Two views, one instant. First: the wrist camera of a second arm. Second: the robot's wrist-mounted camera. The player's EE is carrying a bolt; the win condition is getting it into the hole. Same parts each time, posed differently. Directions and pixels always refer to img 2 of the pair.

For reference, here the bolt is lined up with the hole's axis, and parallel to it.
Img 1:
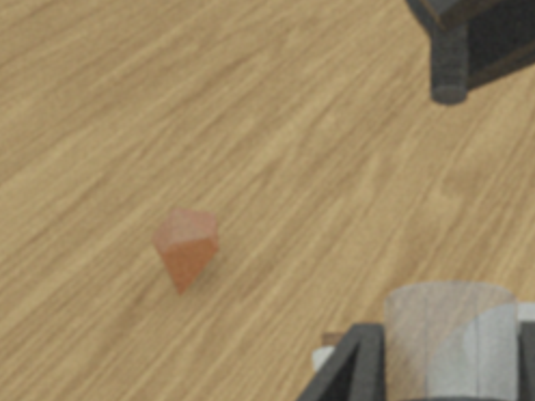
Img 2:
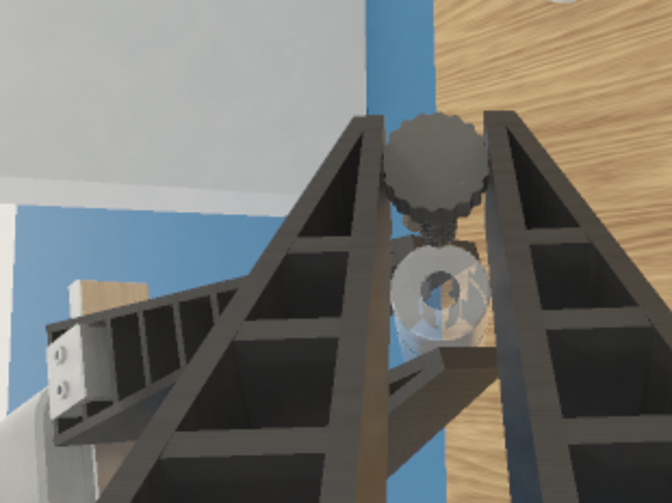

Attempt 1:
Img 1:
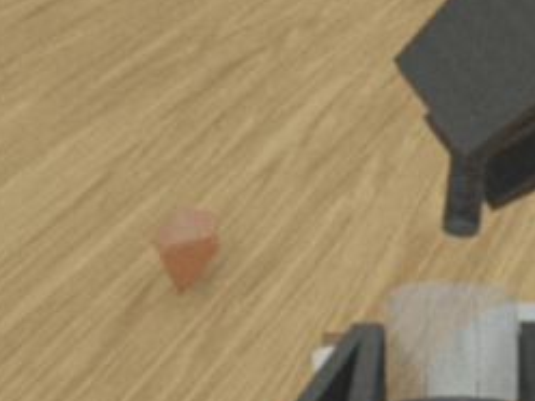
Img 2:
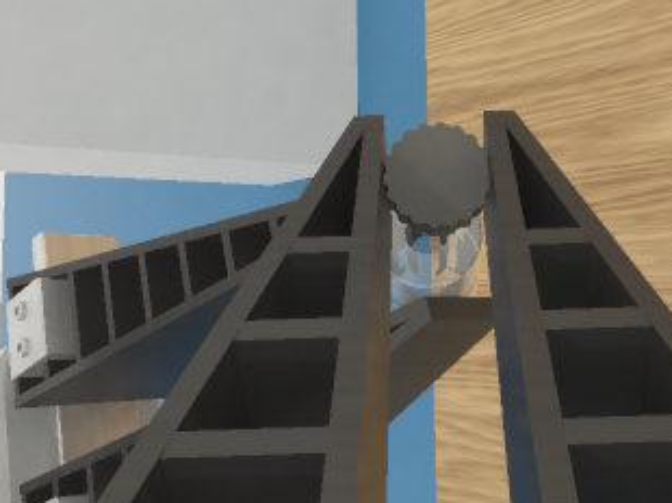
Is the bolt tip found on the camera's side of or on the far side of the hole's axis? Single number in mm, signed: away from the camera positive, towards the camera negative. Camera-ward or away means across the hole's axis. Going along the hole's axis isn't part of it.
-1.1

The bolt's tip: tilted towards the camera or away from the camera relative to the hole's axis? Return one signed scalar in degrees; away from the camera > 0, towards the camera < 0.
7

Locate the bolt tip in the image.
[432, 219]

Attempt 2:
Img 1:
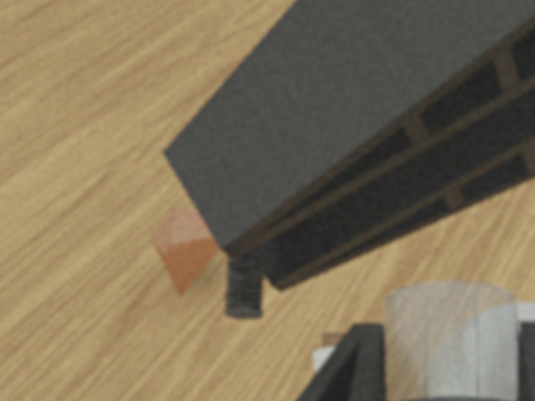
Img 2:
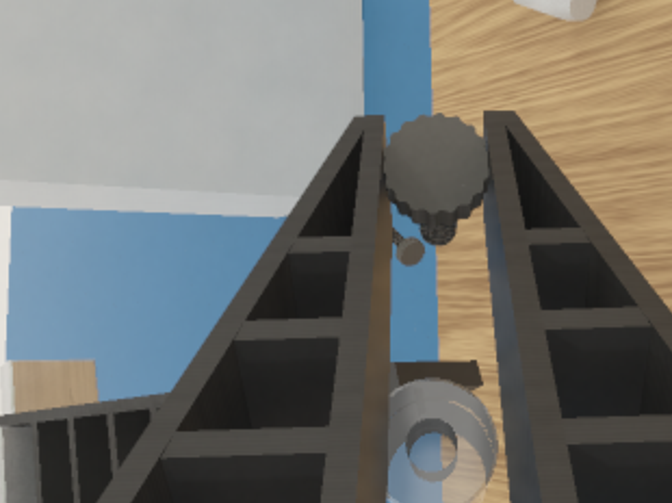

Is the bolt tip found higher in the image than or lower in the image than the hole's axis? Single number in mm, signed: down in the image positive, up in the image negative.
-27.1

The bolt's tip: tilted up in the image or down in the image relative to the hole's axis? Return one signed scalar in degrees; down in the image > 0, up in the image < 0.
-1

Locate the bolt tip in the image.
[438, 229]

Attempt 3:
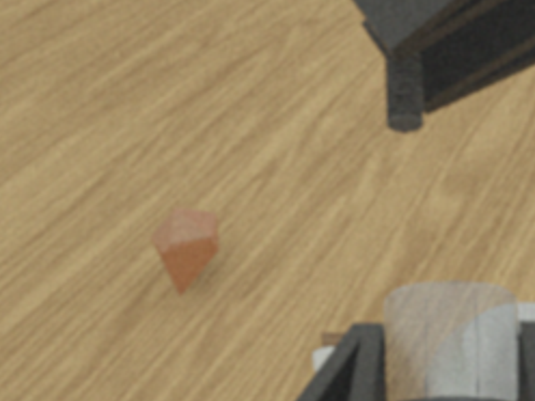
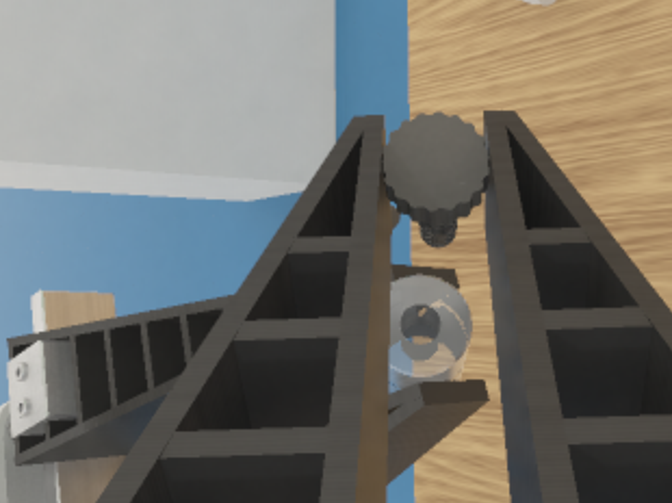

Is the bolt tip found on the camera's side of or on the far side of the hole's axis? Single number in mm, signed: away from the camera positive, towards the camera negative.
6.4

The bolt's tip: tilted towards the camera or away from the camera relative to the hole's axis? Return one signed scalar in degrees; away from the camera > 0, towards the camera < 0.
-1

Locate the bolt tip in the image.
[438, 230]

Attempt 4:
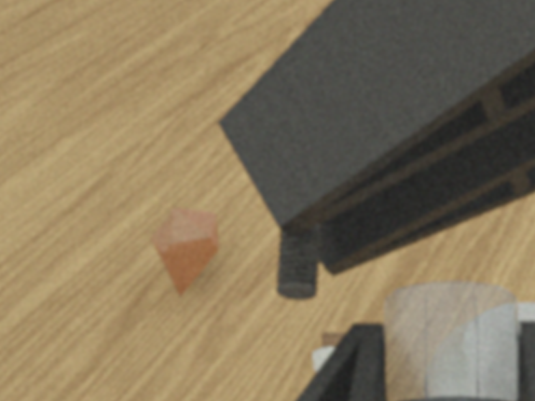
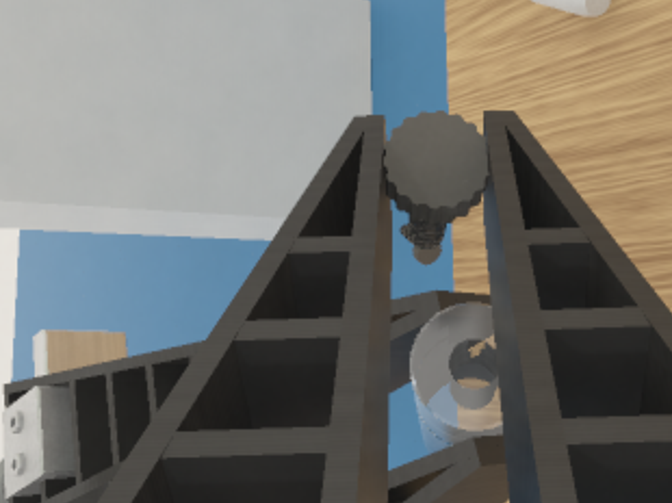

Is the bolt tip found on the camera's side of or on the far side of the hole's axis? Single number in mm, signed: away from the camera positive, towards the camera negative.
17.2

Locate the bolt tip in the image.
[425, 232]

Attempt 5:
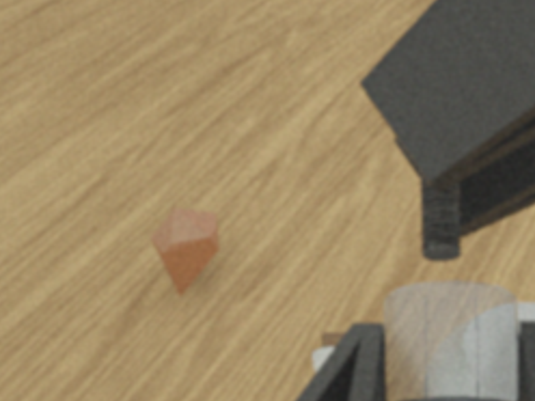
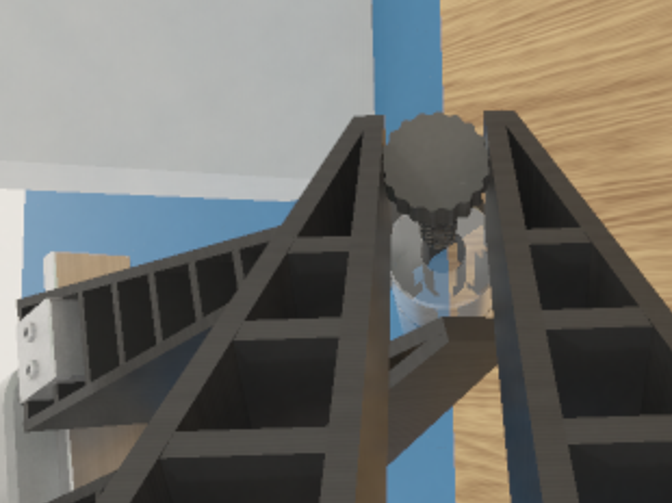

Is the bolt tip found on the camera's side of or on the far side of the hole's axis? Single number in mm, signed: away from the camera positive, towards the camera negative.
1.0

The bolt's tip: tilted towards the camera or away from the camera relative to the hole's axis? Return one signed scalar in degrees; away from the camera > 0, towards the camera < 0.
-1

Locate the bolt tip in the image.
[438, 230]
